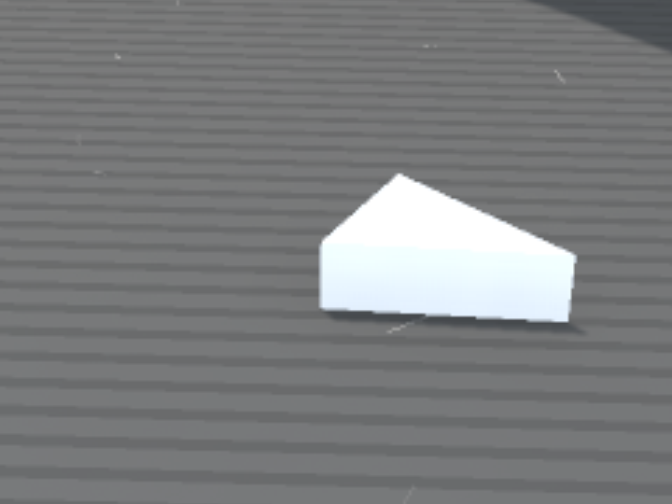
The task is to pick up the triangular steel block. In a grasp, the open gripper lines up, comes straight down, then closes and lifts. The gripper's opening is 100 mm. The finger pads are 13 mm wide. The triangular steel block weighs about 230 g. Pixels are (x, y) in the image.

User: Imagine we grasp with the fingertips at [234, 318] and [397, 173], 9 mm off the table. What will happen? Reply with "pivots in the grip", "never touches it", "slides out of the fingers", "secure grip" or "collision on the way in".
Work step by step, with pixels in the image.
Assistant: Way in: clear.
Between the pads: nothing. They close 3 mm to the side of it.
Answer: never touches it
